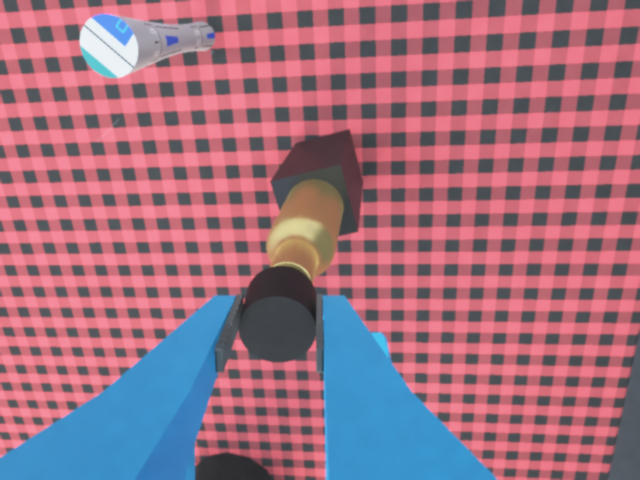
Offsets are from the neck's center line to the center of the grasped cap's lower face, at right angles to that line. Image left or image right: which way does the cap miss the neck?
Image left

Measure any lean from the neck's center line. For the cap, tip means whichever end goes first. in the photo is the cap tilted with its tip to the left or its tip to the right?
left

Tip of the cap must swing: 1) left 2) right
2

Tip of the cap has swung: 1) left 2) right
1
